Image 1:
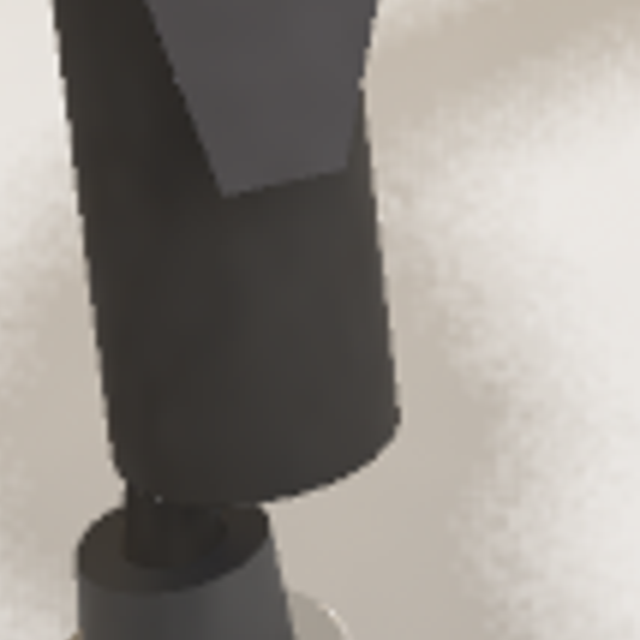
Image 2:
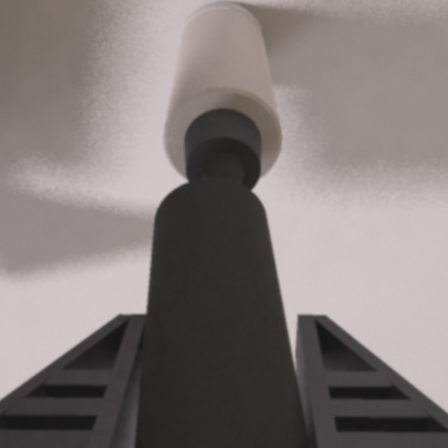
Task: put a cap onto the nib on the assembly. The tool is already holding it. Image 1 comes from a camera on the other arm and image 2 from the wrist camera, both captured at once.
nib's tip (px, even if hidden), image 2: (223, 191)
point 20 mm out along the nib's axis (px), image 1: (113, 110)
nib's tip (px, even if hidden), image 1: (160, 448)
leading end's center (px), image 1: (256, 437)
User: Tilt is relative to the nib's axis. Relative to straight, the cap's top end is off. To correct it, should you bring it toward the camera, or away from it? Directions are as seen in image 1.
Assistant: toward
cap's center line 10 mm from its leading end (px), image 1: (236, 266)
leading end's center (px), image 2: (210, 223)
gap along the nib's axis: 0.5 mm
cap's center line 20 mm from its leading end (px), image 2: (216, 330)
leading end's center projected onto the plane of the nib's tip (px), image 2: (211, 221)
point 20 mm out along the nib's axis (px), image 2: (225, 292)
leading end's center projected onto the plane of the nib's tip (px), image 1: (257, 445)
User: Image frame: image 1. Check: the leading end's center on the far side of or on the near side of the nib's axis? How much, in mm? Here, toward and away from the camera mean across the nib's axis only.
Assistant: 1.6 mm to the near side
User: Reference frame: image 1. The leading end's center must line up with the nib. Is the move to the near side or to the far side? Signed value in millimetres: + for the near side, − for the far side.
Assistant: -1.6
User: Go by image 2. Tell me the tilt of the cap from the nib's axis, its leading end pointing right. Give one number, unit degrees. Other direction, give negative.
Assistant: -2
